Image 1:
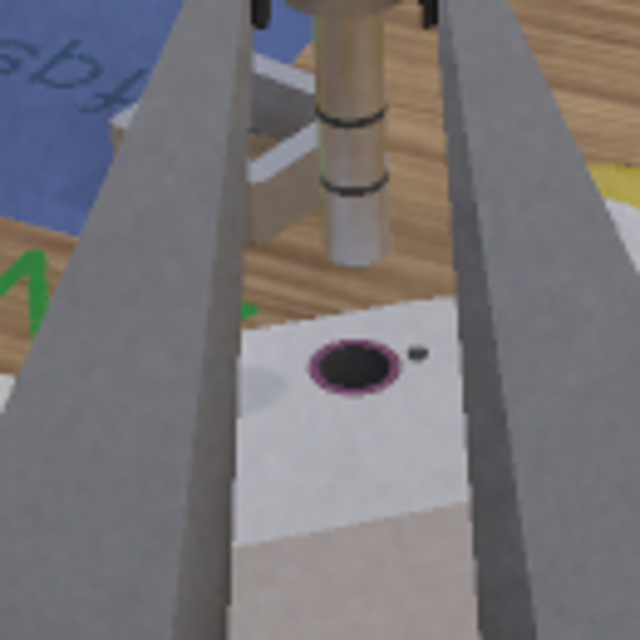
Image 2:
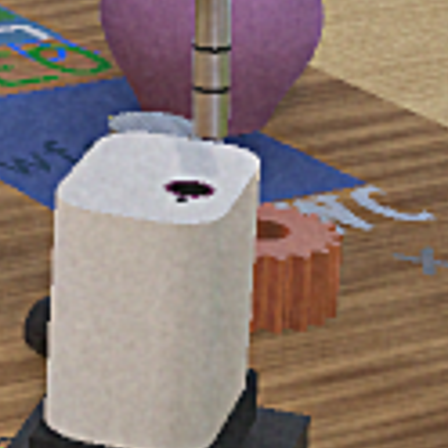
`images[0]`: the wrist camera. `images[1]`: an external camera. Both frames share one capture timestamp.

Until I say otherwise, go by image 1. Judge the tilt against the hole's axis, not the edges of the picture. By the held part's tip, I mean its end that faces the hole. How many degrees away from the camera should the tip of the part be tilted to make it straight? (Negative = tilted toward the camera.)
-3°

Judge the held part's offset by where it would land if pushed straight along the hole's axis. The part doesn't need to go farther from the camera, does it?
No, it doesn't.

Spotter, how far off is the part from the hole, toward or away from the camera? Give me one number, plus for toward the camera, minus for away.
-3.6 mm
